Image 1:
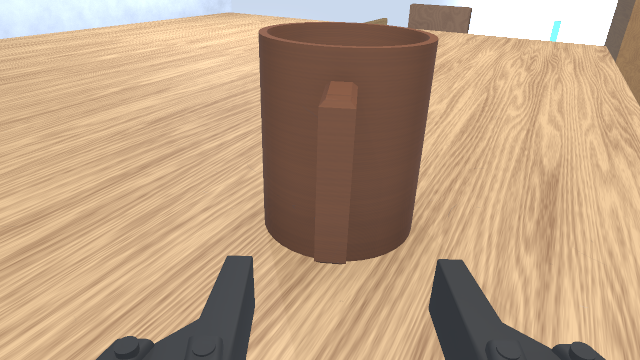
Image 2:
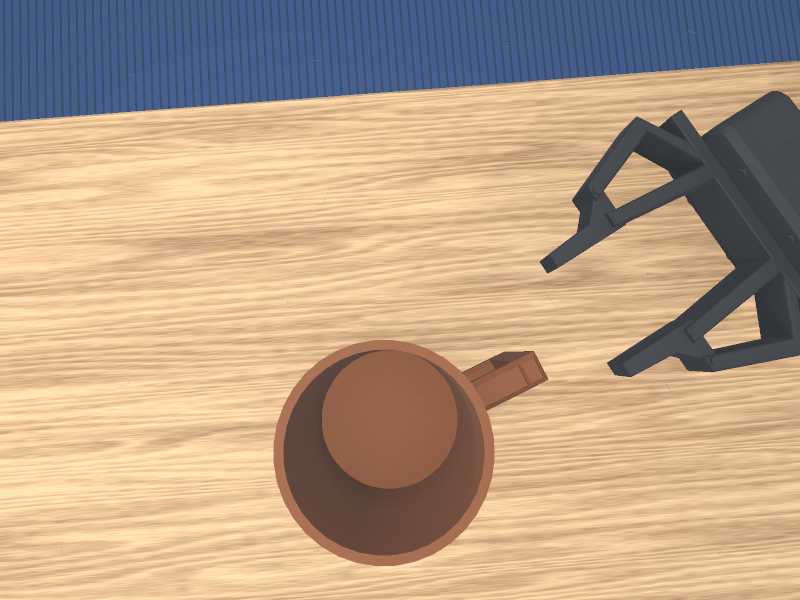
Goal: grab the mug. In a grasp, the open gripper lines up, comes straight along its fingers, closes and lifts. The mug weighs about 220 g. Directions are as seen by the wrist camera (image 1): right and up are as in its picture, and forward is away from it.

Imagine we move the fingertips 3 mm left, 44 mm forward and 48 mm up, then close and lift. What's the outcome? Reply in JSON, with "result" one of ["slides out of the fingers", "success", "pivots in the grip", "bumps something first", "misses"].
{"result": "success"}
